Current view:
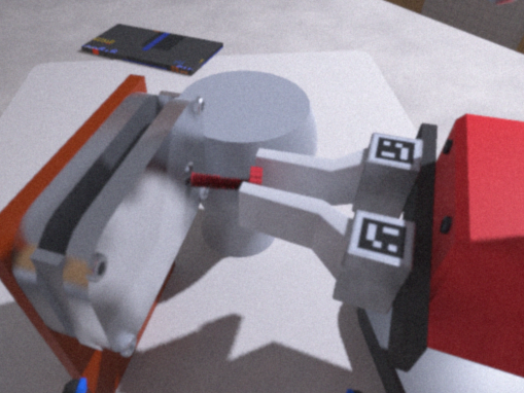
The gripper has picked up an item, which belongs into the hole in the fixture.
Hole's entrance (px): x=188, y=173
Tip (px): x=191, y=179
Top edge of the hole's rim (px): x=190, y=165
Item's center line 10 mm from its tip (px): x=218, y=182
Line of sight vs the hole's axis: 72°
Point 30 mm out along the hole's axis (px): x=268, y=189
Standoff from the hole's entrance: 0.9 mm
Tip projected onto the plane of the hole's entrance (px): x=189, y=179
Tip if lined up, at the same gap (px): x=191, y=174
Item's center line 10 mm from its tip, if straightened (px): x=217, y=184

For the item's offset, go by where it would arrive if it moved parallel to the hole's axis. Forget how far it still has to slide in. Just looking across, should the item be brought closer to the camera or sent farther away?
closer

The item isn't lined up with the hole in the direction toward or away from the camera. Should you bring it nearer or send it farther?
Nearer

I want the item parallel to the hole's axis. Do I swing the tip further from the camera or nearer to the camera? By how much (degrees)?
10° further

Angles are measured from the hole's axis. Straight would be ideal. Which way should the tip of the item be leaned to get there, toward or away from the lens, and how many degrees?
Away from the lens, 10°

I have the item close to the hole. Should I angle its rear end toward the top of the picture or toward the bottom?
Bottom

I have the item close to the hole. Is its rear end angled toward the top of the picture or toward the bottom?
Top
